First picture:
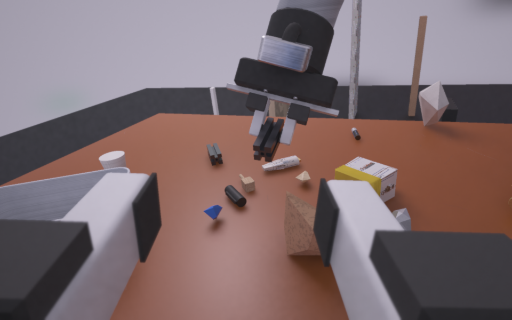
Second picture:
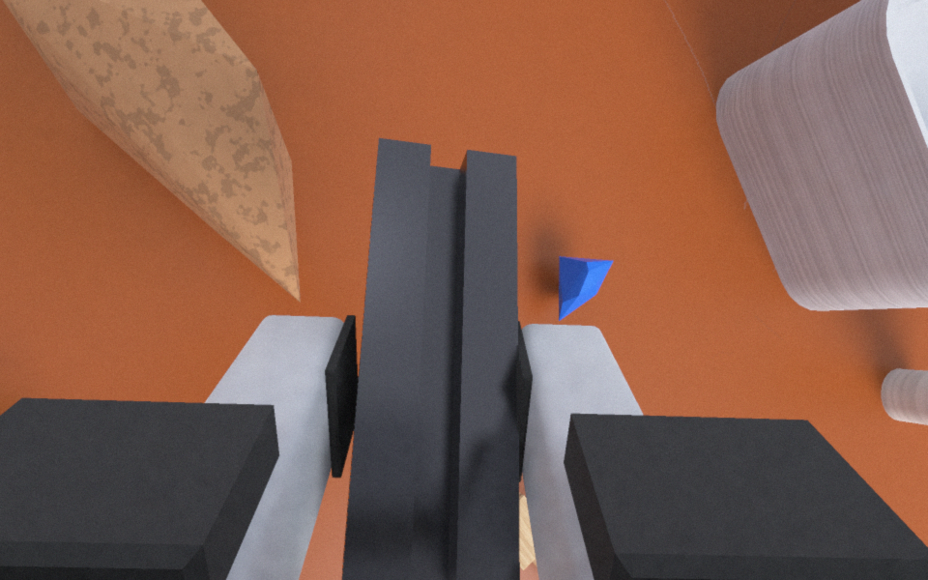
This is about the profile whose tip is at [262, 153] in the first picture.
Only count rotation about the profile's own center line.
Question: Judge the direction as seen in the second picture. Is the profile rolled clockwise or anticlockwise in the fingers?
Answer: Clockwise
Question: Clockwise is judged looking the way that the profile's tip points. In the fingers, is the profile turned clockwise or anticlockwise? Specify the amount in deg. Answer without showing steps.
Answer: Clockwise, 9.0°
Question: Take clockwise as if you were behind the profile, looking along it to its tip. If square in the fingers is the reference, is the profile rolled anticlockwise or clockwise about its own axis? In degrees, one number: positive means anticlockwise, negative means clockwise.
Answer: -9.0
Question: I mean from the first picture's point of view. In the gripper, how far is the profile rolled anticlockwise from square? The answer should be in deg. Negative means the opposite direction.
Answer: 9.0
